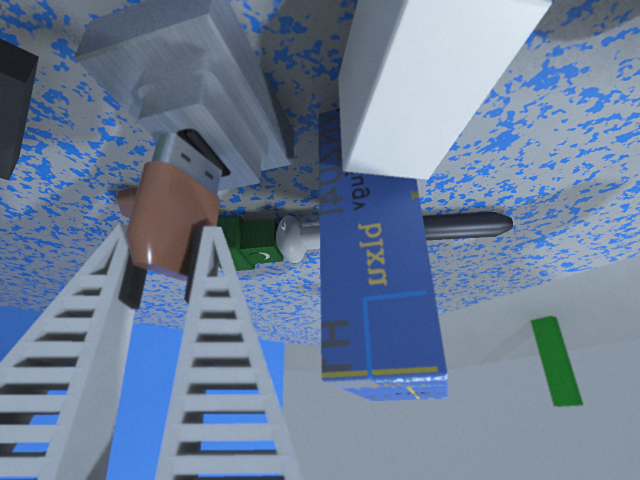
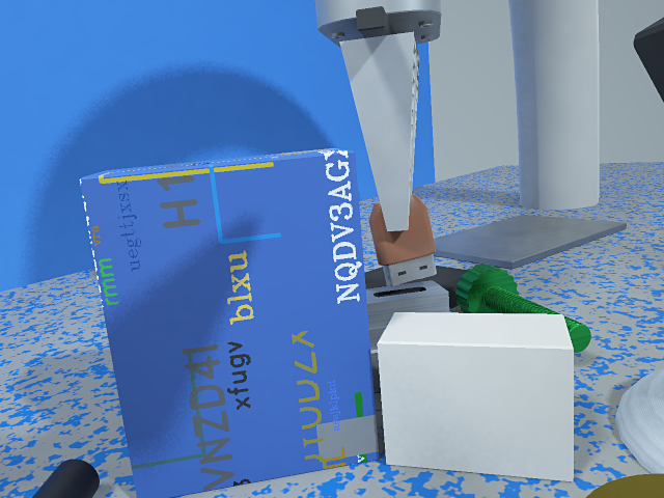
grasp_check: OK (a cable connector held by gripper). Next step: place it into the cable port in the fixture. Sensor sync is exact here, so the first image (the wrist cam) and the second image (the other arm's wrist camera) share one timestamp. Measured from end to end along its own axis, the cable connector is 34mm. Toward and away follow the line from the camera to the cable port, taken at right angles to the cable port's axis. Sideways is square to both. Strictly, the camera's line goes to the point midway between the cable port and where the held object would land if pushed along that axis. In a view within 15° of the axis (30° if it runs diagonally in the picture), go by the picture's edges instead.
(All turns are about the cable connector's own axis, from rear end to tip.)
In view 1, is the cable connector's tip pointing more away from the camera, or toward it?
Away
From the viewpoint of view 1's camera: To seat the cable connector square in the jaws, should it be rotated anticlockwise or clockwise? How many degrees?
26 degrees clockwise
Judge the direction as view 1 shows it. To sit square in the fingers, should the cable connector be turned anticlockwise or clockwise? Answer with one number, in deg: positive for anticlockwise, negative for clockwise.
-26
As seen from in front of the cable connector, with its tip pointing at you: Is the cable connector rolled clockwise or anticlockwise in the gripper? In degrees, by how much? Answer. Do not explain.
26 degrees clockwise
